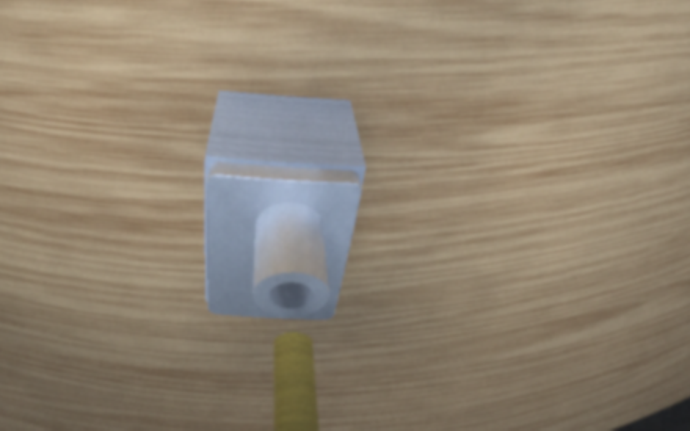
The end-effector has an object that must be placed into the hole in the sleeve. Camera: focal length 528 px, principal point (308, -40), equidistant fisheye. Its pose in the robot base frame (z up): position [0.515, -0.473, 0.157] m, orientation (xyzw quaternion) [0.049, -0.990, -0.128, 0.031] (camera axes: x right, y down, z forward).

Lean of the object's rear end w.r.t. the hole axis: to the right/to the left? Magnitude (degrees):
0.0°
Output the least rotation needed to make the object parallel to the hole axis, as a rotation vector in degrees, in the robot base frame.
[0, 0, 0]
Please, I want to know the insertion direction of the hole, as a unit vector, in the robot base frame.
[0.00, 0.00, -1.00]
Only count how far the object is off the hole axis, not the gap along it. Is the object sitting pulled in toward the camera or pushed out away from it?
Pulled in toward the camera, 1.0 mm.
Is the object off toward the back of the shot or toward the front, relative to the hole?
Toward the front
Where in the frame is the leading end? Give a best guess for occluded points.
(292, 337)
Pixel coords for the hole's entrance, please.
(291, 295)
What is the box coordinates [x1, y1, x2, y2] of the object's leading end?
[280, 330, 305, 344]
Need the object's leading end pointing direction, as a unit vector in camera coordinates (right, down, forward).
[-0.05, -0.26, 0.97]
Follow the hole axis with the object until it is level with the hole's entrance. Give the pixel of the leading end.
(291, 293)
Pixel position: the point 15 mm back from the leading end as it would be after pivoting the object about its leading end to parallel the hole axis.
(294, 391)
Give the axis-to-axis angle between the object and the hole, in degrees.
0.0
